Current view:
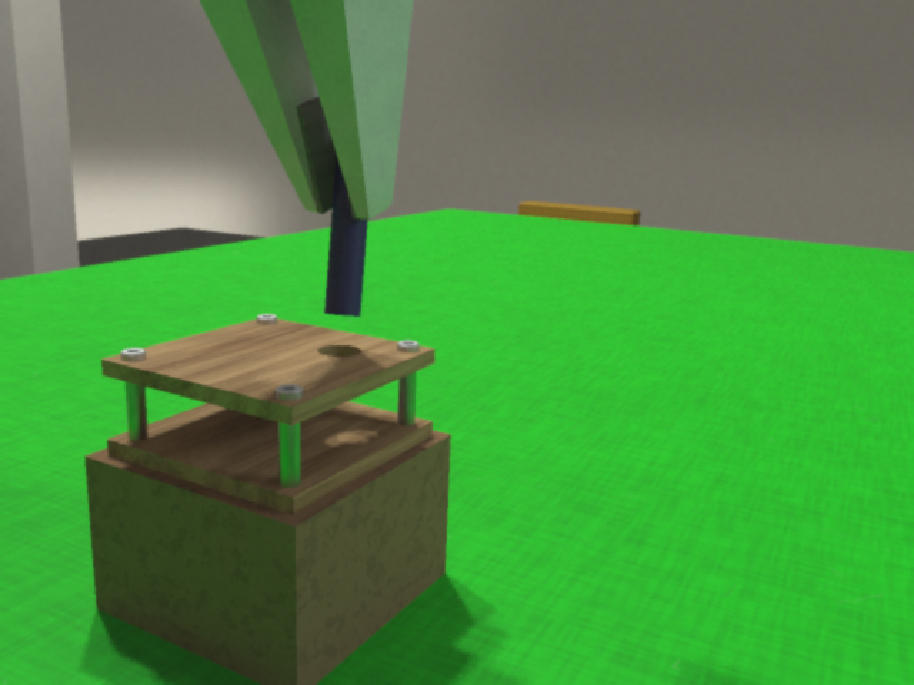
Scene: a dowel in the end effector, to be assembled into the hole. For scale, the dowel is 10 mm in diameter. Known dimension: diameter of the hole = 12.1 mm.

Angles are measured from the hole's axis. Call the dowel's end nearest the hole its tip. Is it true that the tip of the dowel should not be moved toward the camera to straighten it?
Yes
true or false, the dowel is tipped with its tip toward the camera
true
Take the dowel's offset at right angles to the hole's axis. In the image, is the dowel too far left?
No
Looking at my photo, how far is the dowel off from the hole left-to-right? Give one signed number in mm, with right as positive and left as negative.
+1 mm
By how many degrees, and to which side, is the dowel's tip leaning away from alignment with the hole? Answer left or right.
4.1 degrees, left
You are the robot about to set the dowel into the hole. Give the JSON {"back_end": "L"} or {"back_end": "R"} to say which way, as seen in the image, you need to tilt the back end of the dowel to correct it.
{"back_end": "L"}
